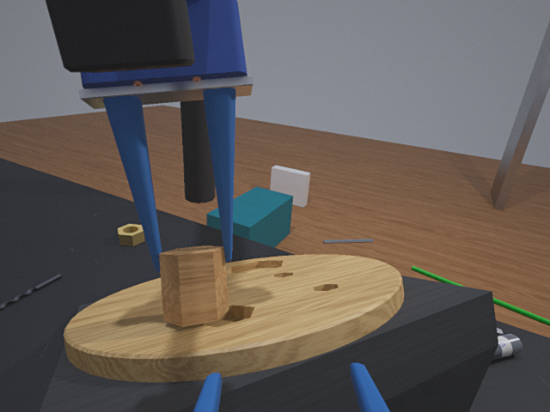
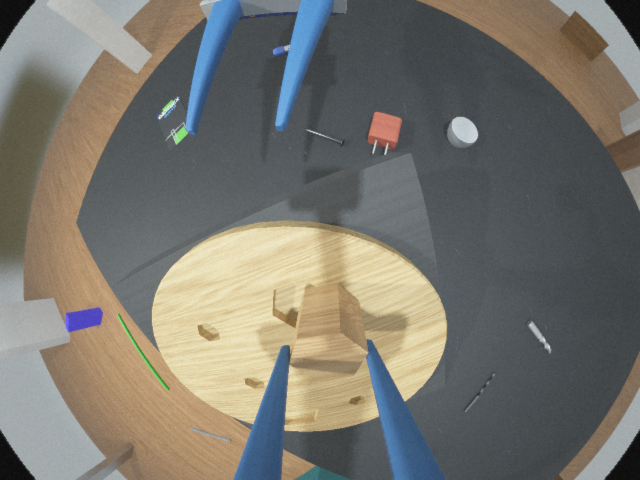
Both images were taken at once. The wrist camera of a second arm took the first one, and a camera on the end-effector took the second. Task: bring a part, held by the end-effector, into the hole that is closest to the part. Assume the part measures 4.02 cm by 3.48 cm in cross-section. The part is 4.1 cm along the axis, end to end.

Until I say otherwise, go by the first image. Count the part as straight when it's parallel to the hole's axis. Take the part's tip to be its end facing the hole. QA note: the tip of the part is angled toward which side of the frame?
Left
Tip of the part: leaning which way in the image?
Left
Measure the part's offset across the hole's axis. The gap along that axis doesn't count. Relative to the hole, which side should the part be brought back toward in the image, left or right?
Right
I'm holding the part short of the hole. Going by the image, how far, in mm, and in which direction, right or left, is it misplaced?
17 mm, left
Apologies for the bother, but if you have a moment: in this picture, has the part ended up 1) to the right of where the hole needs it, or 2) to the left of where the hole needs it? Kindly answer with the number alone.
2
